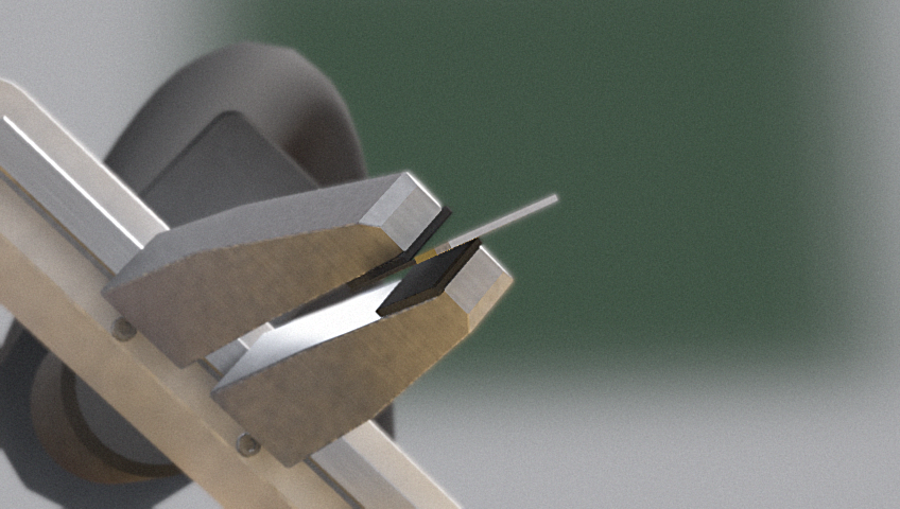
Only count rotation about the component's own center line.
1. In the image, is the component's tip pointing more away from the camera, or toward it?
Toward
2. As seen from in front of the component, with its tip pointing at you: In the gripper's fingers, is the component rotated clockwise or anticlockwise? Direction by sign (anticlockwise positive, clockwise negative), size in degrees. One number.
-23
